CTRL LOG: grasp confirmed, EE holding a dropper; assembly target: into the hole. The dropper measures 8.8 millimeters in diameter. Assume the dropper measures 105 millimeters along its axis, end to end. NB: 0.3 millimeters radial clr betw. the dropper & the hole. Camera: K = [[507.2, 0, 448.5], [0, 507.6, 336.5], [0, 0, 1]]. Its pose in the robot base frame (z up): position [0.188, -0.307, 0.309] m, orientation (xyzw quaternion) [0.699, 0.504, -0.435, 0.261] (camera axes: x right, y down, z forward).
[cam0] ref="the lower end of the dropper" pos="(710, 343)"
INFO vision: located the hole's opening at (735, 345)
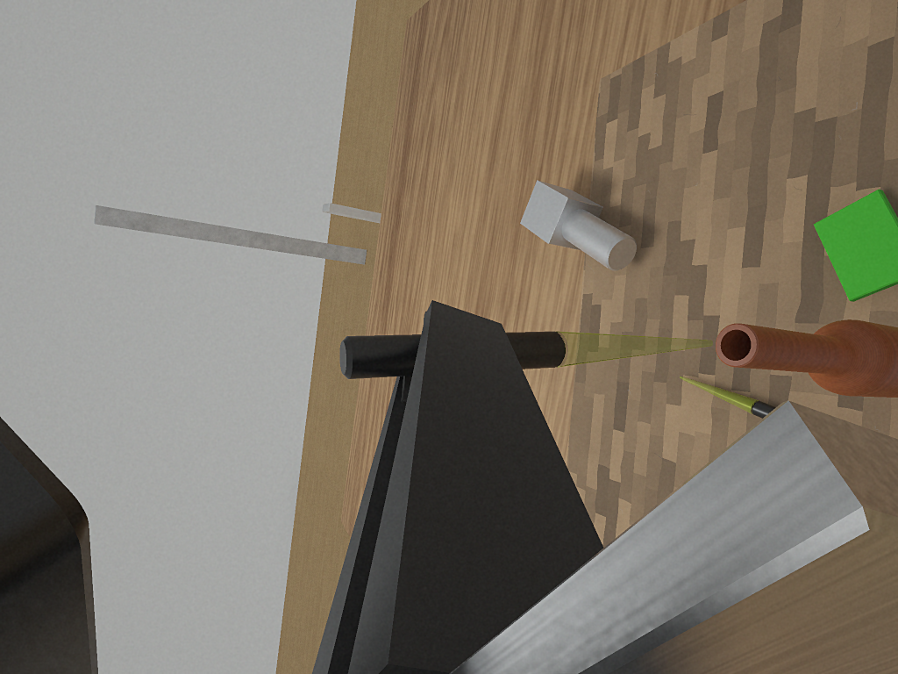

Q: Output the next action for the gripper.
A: Swing the dropper's back end 6 degrees toward the top of the picture and 5 degrees toward the viewer, pivoting on its tip. Shift the dropper 2.0 mm away from the viewer. Then push it straight in.
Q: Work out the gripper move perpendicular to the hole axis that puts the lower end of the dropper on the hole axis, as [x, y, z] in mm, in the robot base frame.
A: [-1.1, -1.7, 0.0]
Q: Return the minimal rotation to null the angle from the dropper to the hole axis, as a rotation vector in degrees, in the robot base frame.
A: [-7, -3, 0]
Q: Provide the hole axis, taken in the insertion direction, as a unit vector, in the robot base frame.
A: [0.00, 0.00, -1.00]
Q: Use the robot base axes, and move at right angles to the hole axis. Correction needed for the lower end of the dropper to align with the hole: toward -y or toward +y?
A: -y
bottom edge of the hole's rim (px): (733, 360)
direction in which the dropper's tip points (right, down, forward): [0.92, -0.02, 0.40]
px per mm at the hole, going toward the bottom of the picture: 3.3
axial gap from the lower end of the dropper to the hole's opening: 15.2 mm
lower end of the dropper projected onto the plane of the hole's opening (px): (741, 346)
